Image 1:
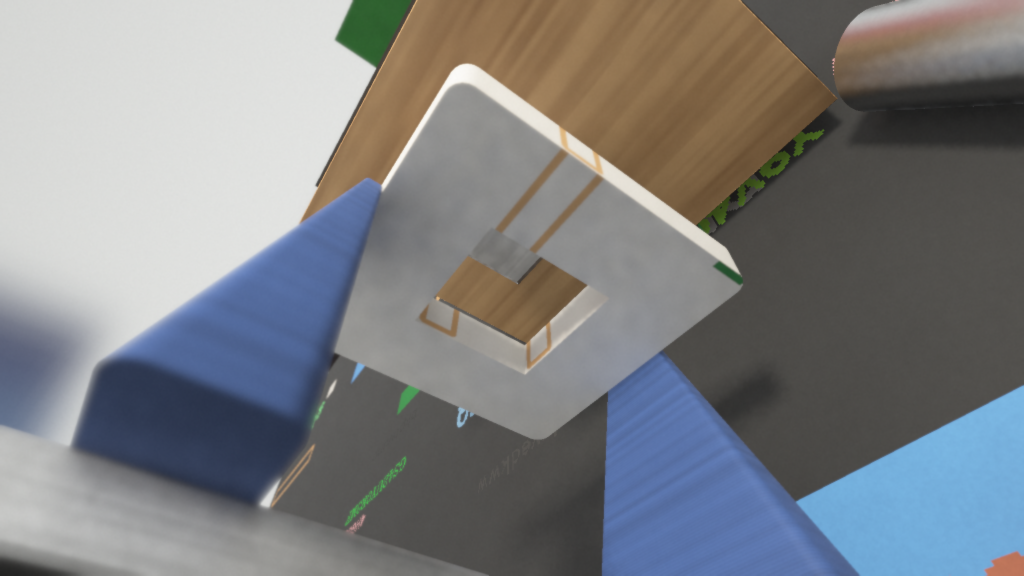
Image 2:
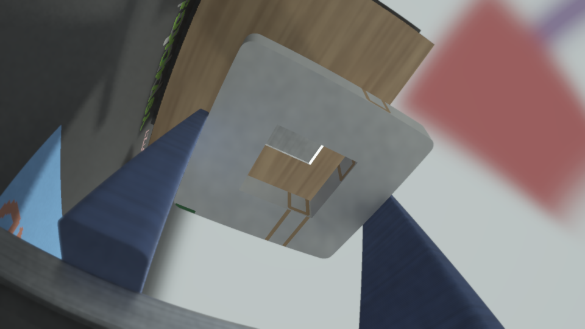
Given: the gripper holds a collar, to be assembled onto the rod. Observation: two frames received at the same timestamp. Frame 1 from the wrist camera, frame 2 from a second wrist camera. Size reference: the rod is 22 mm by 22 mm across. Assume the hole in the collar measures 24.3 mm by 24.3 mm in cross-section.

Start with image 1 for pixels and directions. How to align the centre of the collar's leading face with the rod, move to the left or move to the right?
Left
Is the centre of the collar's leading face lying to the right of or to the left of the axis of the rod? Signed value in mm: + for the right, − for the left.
1.1
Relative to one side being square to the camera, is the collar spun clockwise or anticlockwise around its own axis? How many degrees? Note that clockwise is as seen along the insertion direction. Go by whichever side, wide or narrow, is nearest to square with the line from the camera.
34.2 degrees clockwise
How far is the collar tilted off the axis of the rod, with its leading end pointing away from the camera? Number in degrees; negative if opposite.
0.0
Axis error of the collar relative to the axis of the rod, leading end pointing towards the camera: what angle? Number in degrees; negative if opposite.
0.0
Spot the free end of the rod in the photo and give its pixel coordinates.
(506, 232)
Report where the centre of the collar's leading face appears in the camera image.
(510, 281)
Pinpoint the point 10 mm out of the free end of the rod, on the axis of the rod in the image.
(505, 260)
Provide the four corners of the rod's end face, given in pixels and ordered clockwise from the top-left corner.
(494, 173), (571, 223), (517, 281), (444, 240)
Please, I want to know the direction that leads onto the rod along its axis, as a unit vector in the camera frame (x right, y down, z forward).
[0.02, -0.63, 0.77]
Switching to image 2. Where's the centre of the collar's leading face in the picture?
(296, 159)
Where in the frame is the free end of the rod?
(298, 131)
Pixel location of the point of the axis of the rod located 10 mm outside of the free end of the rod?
(299, 148)
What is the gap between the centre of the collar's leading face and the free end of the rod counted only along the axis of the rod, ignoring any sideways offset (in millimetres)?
16.3
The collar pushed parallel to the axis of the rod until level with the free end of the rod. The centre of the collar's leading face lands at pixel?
(295, 131)
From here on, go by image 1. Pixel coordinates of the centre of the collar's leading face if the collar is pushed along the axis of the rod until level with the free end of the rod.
(512, 232)
